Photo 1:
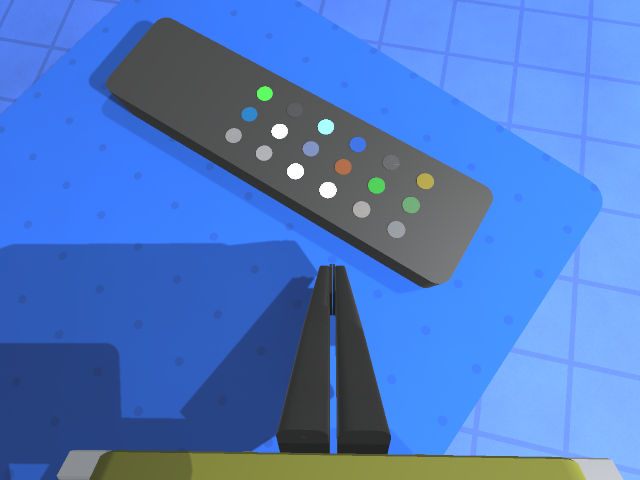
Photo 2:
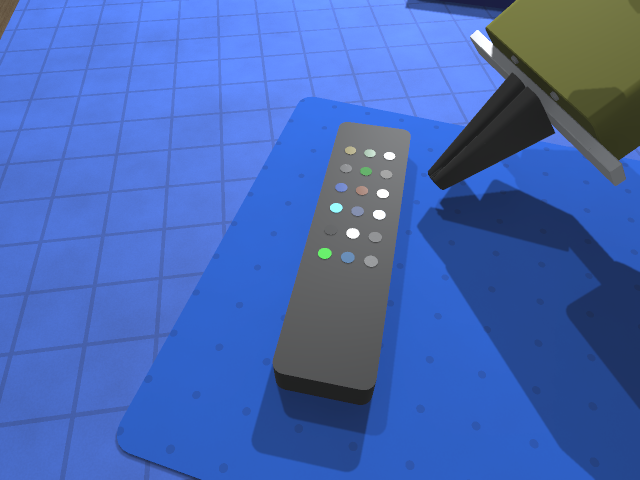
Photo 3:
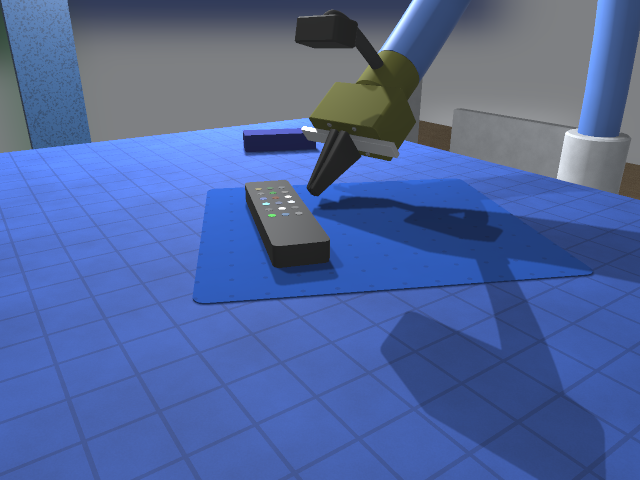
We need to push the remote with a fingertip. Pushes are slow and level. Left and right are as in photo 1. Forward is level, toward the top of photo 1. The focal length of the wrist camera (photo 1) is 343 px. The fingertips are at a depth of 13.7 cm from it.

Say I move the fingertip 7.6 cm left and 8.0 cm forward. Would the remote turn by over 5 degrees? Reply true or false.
true

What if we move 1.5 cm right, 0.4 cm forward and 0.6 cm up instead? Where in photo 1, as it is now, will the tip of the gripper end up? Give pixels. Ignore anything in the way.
[372, 262]
